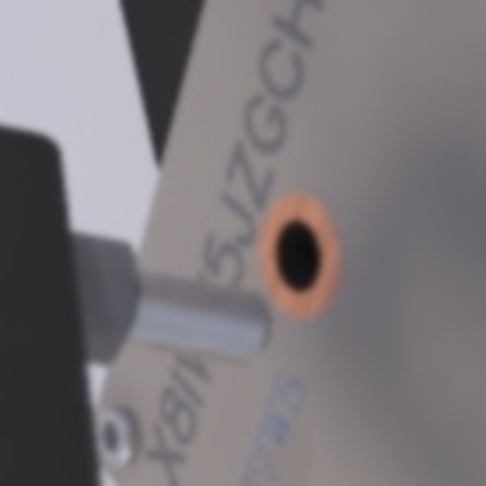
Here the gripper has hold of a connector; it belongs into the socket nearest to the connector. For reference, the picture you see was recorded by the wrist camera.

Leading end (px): (260, 329)
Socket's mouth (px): (298, 256)
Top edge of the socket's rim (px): (294, 218)
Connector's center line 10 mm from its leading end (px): (127, 305)
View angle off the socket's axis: 52°
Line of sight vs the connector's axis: 67°
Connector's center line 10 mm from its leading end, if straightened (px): (140, 340)
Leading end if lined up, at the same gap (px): (212, 261)
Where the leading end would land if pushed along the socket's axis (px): (348, 321)

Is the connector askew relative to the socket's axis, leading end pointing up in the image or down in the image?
Down

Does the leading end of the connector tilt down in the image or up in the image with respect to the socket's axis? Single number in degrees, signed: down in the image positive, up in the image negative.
14

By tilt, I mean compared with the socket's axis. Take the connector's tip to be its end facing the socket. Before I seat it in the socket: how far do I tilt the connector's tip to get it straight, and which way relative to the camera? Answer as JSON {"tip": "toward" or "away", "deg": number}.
{"tip": "away", "deg": 13}

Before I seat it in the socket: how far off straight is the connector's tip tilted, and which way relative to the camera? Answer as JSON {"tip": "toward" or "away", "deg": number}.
{"tip": "toward", "deg": 13}

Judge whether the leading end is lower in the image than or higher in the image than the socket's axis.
Lower

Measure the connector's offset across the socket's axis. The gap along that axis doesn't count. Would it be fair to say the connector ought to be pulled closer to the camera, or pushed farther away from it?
pushed

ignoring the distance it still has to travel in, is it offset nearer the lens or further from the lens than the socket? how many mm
nearer the lens, 5 mm
